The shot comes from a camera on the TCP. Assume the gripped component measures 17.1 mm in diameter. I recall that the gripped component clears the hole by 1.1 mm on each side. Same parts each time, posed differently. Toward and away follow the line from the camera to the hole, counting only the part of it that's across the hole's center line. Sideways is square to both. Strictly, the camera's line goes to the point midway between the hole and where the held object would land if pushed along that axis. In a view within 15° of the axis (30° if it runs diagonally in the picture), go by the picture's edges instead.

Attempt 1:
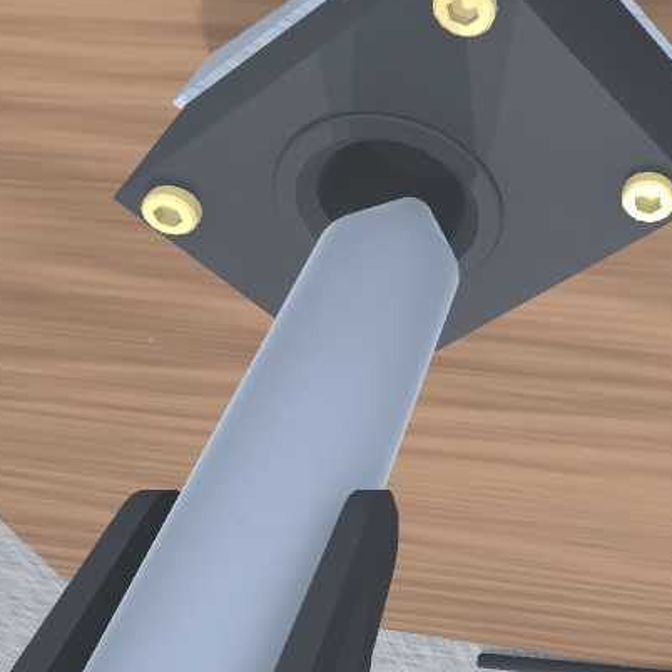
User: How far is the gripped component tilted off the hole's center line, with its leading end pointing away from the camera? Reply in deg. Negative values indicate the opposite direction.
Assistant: -1
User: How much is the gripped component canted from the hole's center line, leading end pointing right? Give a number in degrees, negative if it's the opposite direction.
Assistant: 2
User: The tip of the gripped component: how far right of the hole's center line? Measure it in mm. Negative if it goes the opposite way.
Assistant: 2.9
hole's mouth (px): (388,209)
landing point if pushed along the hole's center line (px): (413,210)

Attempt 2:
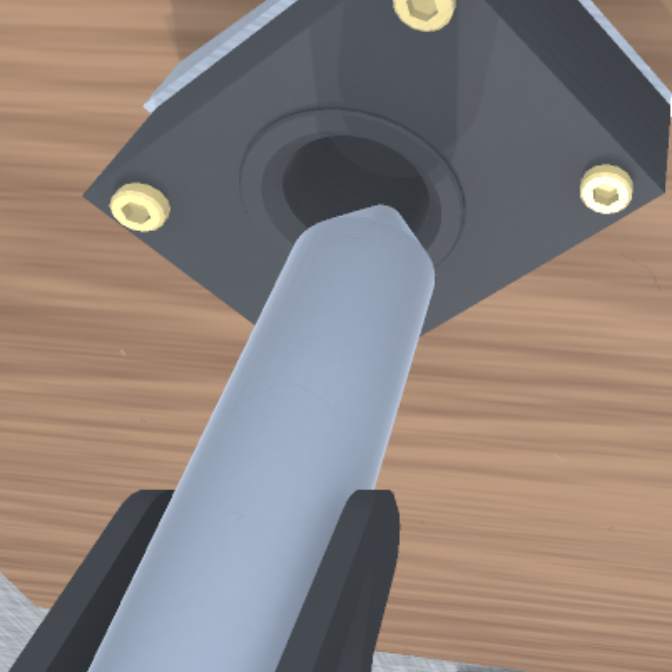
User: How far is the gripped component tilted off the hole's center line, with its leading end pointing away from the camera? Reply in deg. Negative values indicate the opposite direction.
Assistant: 1
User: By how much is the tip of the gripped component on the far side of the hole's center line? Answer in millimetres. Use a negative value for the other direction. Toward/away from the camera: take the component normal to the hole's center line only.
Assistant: -2.7
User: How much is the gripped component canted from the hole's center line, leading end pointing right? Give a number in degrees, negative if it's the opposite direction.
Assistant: -1
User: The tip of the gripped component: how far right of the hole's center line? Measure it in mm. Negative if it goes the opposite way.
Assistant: 4.4
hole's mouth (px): (352,204)
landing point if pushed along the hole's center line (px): (390,202)
